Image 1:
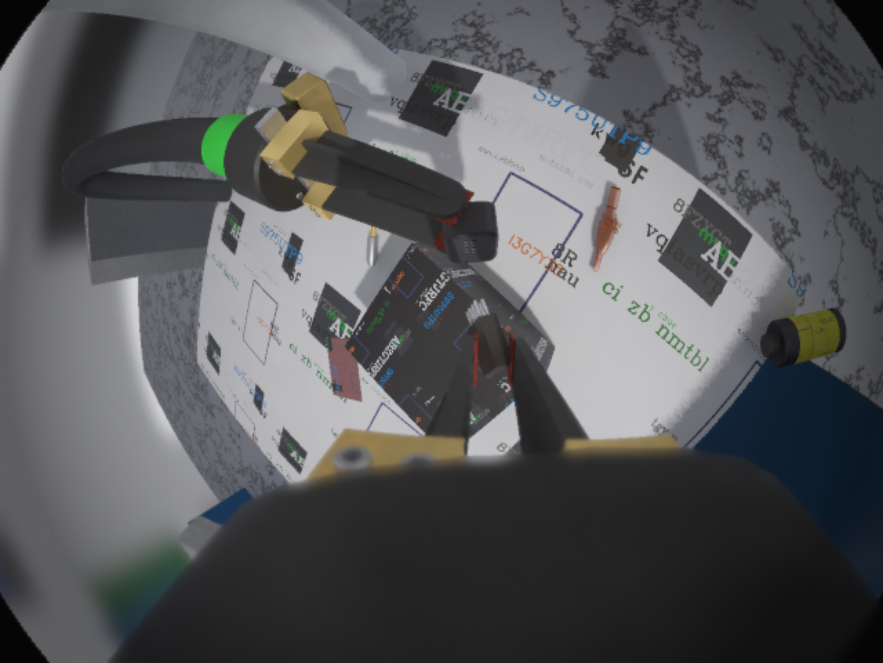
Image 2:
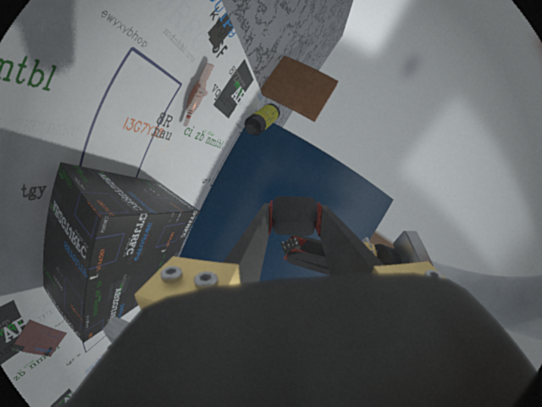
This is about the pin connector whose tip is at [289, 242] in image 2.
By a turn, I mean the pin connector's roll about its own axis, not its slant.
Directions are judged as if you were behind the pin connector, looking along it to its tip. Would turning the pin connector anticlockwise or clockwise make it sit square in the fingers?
anticlockwise
